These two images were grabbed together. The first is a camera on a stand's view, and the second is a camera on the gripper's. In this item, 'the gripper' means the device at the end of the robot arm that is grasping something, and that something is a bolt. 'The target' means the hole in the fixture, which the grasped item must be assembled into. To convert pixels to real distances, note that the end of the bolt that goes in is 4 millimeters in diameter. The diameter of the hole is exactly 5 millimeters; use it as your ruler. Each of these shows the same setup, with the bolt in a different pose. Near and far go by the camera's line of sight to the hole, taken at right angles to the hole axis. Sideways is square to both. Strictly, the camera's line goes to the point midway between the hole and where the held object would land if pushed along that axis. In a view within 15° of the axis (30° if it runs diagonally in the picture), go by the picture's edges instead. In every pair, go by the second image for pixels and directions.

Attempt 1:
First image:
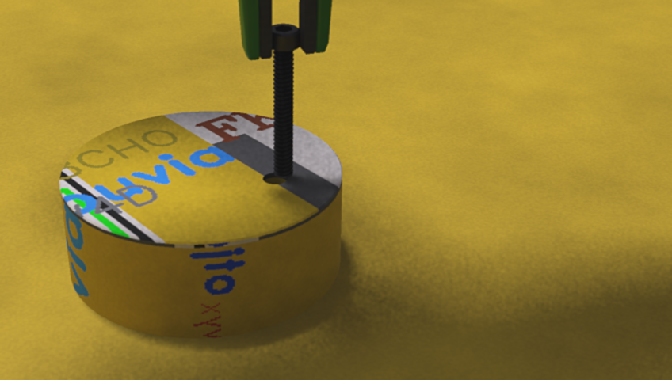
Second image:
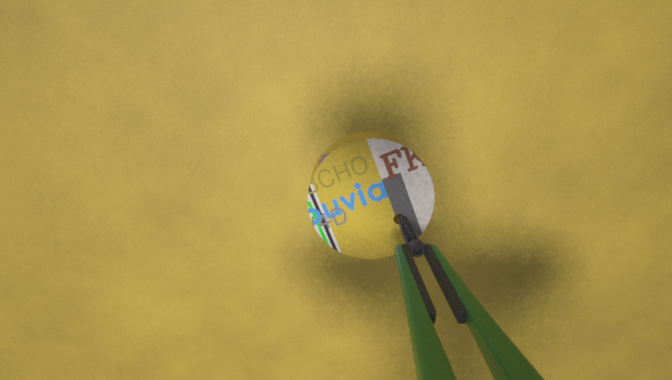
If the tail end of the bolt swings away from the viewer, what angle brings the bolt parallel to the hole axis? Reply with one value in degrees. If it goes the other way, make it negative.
-1
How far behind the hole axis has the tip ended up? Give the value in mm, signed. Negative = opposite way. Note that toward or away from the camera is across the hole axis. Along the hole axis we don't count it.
0.8
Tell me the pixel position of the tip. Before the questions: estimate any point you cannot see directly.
[403, 219]
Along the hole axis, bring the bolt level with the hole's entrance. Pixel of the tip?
[402, 219]

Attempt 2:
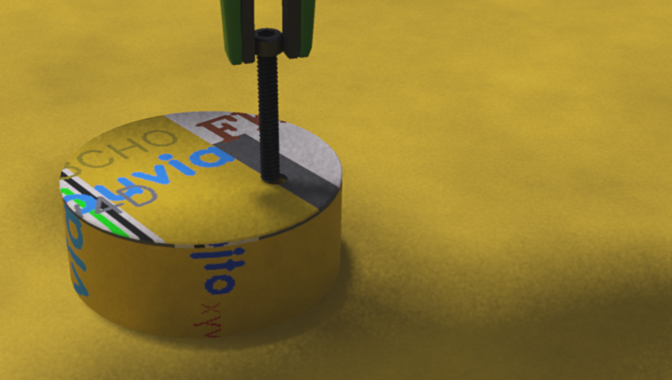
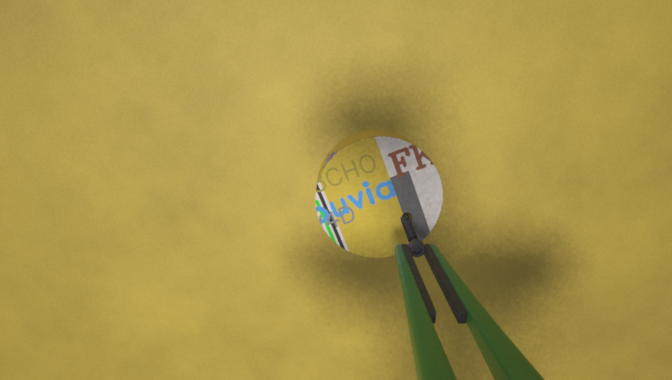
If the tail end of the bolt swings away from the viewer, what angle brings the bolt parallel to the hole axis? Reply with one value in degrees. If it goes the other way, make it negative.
-1
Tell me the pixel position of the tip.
[404, 218]
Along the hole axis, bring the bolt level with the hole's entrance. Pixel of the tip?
[404, 218]

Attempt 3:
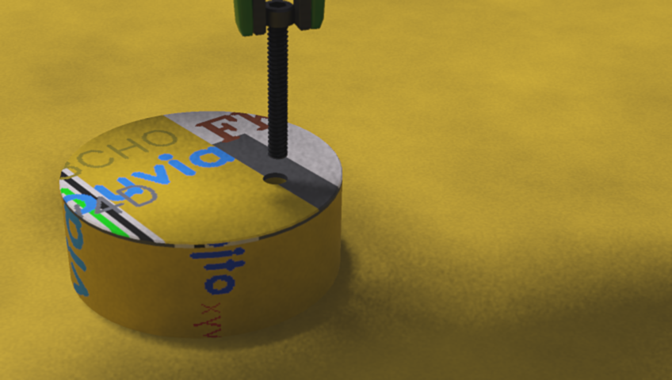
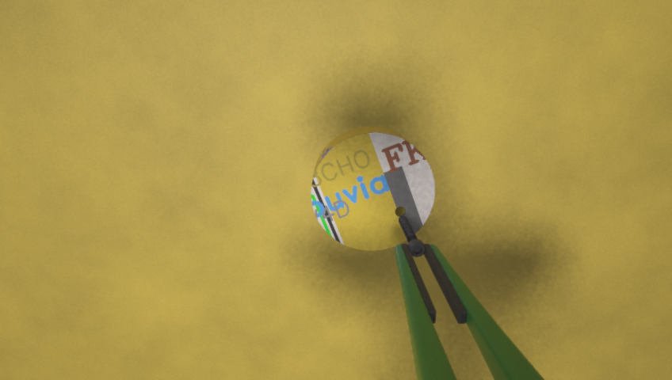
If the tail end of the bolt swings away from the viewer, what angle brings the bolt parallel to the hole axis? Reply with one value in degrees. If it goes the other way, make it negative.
0
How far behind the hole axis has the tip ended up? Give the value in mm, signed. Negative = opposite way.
1.5
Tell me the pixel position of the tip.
[402, 219]
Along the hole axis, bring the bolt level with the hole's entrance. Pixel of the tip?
[400, 214]
